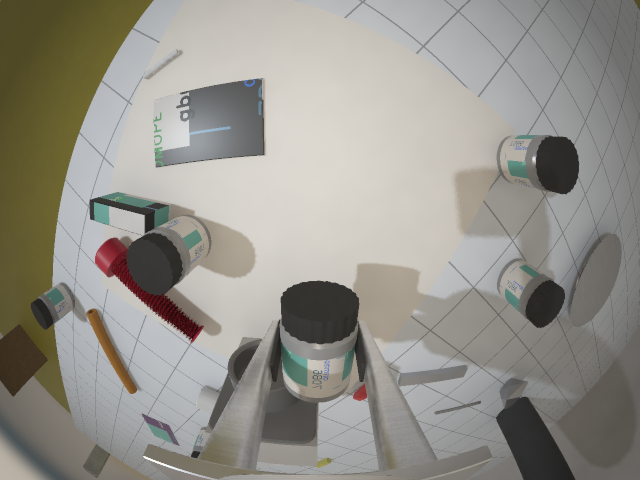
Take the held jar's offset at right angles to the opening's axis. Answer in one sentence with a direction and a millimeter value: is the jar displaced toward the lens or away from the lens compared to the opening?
It is displaced 20.1 mm toward the lens.
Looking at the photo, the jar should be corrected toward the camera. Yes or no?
No
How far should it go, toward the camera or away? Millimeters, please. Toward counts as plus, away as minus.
-20.1 mm
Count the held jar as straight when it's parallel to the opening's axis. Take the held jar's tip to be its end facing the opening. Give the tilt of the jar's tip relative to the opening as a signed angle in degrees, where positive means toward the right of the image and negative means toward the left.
-2.1°
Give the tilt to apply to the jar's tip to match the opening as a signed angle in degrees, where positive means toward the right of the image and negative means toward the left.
+2.1°
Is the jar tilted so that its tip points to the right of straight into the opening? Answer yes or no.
no
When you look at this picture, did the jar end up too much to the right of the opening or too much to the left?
right
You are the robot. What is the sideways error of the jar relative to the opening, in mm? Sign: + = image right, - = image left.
+29.5 mm
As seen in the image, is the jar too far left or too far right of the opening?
Too far right
